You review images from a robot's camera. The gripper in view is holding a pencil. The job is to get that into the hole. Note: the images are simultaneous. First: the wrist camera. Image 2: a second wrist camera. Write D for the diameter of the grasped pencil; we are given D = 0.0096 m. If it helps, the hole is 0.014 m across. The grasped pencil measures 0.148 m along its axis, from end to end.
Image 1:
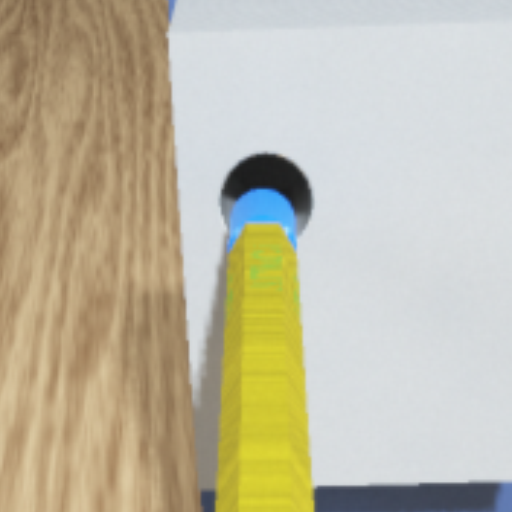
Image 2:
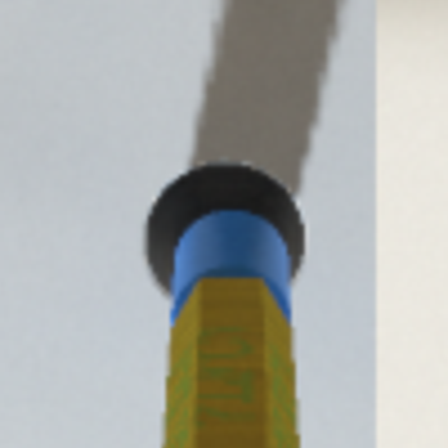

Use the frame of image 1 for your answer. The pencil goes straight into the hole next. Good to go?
Yes. It's lined up and straight, so push it straight in.
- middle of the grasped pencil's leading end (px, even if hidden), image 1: (262, 221)
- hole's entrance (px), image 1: (266, 204)
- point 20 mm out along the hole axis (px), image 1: (266, 246)
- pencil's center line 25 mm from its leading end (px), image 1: (262, 278)
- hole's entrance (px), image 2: (224, 242)
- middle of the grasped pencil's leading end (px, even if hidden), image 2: (231, 261)
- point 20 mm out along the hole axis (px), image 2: (225, 330)
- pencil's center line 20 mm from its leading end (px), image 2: (231, 354)
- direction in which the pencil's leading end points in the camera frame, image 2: [-0.01, -0.50, 0.86]
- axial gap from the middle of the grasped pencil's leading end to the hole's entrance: 6.3 mm
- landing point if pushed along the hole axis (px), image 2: (231, 235)
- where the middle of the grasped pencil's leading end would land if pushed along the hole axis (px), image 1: (262, 208)
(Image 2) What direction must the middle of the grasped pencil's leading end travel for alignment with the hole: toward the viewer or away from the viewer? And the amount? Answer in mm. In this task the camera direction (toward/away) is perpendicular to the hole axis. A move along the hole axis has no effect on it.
0.6 mm away
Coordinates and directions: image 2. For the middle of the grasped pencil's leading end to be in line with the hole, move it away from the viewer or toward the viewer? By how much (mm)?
0.6 mm away
